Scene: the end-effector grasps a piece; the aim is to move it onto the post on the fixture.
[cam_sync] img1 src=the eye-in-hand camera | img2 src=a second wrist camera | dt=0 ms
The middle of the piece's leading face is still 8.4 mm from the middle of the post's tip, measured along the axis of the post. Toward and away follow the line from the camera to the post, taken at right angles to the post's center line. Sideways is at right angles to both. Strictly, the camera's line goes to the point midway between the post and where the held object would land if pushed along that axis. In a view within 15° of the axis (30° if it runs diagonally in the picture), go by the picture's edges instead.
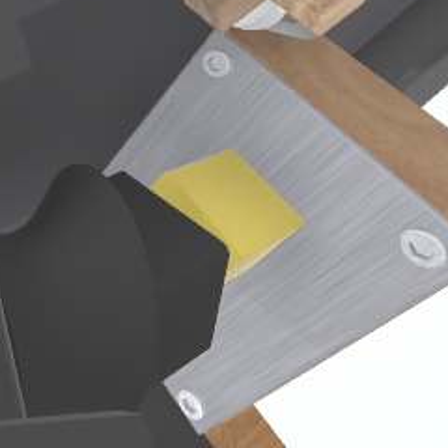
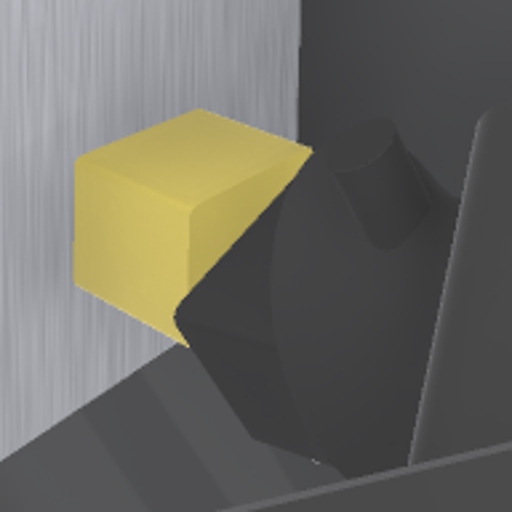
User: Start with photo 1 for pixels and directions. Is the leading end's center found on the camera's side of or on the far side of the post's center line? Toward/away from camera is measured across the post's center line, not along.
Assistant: camera's side

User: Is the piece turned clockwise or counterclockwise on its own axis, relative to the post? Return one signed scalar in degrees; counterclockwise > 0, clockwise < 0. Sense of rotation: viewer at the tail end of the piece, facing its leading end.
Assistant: +22.2

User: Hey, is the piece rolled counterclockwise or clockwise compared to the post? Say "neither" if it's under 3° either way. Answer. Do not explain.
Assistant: counterclockwise

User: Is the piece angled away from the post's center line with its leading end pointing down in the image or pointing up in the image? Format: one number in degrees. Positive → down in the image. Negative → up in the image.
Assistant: -1.9

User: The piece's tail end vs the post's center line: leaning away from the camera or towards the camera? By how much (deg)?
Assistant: 9.9° away

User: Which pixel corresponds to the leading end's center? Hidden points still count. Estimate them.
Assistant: [162, 254]

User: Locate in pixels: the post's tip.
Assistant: [174, 238]

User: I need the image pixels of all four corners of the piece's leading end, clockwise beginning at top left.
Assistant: [120, 166], [232, 246], [210, 352], [109, 260]

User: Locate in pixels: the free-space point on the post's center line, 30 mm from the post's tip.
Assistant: [64, 291]

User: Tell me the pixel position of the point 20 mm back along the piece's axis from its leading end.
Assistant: [77, 302]

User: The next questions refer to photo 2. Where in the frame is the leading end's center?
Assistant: [286, 291]

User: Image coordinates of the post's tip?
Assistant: [254, 241]

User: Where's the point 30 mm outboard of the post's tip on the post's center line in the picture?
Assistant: [434, 321]

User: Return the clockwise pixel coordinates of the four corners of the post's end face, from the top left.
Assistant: [189, 208], [313, 144], [309, 268], [187, 352]

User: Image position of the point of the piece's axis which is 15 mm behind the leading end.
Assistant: [377, 312]

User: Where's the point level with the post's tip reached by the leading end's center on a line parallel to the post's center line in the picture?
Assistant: [240, 269]

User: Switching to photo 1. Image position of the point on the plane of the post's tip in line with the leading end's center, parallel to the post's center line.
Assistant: [190, 241]

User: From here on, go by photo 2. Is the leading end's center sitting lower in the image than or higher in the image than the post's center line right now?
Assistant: lower

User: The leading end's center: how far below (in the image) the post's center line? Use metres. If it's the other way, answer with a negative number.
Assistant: +0.0034
